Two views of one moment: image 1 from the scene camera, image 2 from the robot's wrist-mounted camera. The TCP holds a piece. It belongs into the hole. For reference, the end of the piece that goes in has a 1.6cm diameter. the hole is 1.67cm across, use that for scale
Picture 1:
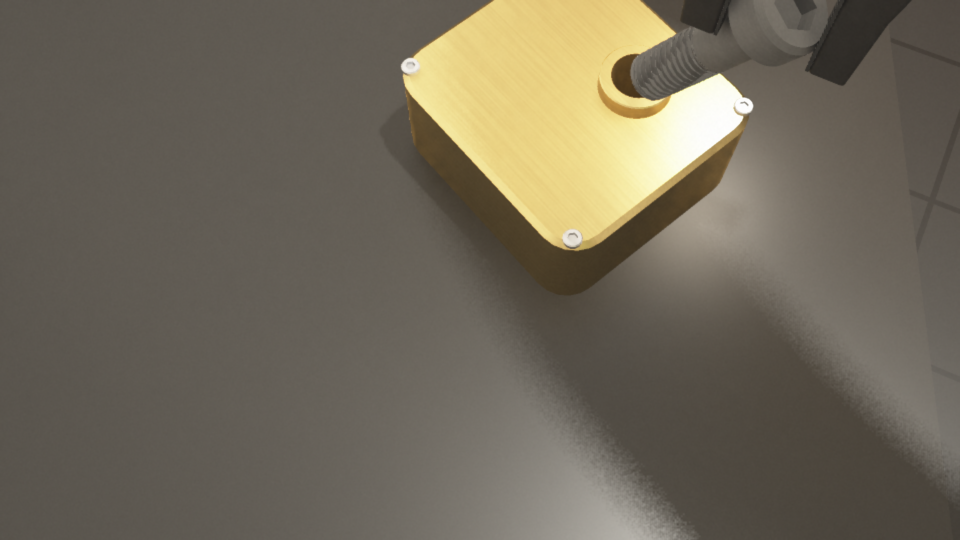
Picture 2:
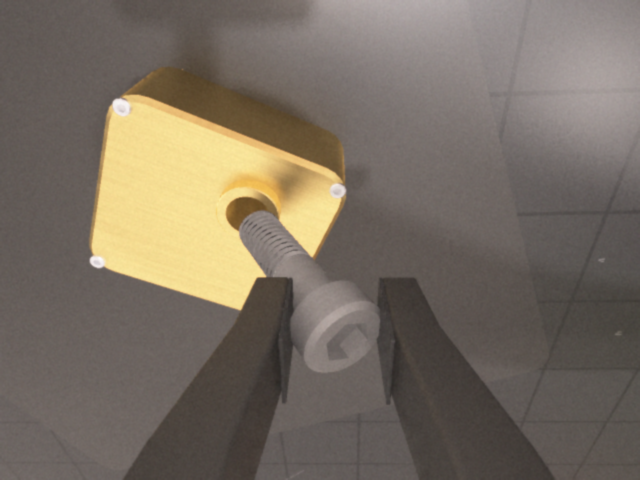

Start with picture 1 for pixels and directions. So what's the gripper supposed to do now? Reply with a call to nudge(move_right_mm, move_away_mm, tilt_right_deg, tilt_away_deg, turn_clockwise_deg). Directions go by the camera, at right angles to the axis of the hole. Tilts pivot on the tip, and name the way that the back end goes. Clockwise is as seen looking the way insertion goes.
nudge(-4.0, 3.1, -30, 8, 0)
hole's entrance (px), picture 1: (637, 75)
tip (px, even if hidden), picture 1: (650, 76)
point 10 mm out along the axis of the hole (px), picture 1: (641, 57)
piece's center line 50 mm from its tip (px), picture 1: (762, 21)
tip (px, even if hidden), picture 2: (258, 228)
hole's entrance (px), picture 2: (247, 215)
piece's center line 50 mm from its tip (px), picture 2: (325, 313)
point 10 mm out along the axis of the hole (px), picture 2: (243, 230)
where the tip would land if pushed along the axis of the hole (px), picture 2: (260, 220)
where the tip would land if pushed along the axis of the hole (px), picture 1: (647, 86)
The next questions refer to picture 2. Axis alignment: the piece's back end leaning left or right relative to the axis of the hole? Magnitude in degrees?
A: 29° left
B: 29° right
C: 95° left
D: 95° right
B
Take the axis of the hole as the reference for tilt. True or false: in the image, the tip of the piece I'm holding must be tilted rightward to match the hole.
True
